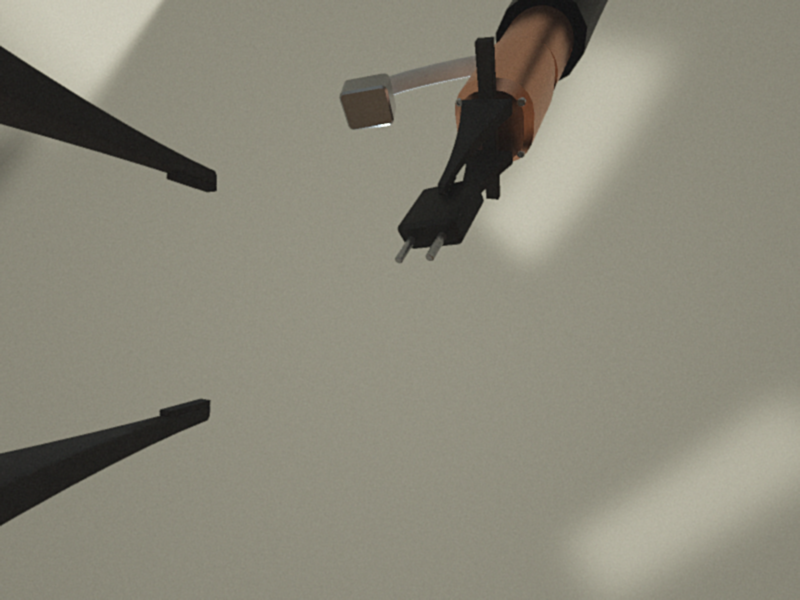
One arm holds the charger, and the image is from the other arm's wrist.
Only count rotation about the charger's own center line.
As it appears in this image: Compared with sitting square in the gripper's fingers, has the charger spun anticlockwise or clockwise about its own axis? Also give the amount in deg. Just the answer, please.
anticlockwise, 18°
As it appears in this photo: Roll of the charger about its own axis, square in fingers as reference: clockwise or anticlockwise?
anticlockwise
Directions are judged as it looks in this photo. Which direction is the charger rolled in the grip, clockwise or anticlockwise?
anticlockwise
